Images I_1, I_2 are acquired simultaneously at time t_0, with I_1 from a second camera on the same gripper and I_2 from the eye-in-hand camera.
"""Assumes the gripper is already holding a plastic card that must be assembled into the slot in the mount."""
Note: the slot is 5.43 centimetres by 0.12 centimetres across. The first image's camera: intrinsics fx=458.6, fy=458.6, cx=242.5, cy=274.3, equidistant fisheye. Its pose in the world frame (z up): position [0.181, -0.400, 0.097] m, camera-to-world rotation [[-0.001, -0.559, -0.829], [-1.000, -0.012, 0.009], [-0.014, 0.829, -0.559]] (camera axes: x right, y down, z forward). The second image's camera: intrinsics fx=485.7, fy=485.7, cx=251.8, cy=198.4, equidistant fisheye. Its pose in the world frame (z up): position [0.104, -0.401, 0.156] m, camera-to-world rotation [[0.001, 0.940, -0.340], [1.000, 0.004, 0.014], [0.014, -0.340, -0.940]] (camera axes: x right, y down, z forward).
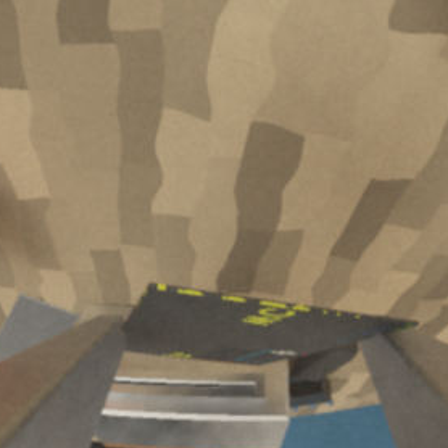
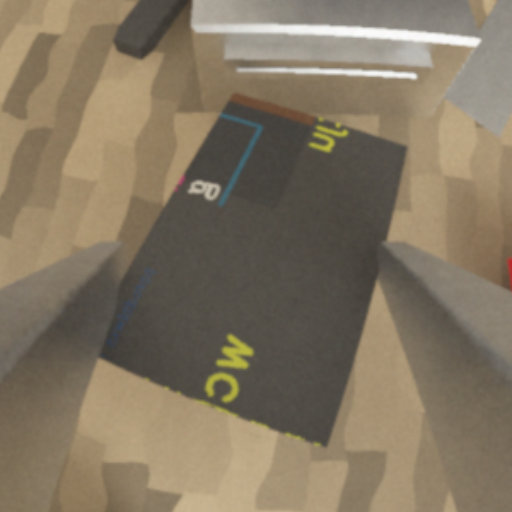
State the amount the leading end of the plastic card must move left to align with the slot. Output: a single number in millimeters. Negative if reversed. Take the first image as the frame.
4.8
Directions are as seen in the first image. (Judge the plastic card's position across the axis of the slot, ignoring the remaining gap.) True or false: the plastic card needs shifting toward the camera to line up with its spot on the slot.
True
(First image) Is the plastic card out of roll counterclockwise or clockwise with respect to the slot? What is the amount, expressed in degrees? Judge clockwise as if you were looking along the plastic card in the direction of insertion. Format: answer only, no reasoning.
Counterclockwise, 1°
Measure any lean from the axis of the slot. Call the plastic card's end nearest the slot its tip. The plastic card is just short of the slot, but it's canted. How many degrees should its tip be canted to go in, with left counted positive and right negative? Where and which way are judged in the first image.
-14°
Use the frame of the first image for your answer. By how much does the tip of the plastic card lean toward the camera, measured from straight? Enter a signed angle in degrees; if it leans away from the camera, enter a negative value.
-23°
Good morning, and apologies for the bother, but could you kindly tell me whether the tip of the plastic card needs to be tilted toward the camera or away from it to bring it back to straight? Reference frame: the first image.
Toward
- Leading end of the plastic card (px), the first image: x=186, y=357
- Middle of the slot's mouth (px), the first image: x=180, y=383
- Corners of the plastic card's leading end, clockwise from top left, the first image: x=113, y=347, x=254, y=363, x=254, y=365, x=112, y=350
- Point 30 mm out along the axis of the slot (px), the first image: x=168, y=350
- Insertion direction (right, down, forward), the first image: [0.00, 0.56, 0.83]
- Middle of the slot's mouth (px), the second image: x=329, y=70
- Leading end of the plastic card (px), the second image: x=319, y=118
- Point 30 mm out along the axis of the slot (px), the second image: x=337, y=161
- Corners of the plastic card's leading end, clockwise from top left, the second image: x=238, y=93, x=403, y=144, x=402, y=146, x=238, y=95
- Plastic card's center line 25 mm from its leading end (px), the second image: x=294, y=180
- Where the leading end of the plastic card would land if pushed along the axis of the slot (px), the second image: x=316, y=78
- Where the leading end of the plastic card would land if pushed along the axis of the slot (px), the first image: x=190, y=372
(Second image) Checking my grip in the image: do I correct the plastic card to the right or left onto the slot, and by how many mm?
Right, 4.2 mm
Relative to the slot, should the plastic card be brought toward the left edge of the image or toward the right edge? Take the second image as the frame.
It should be brought toward the right edge.
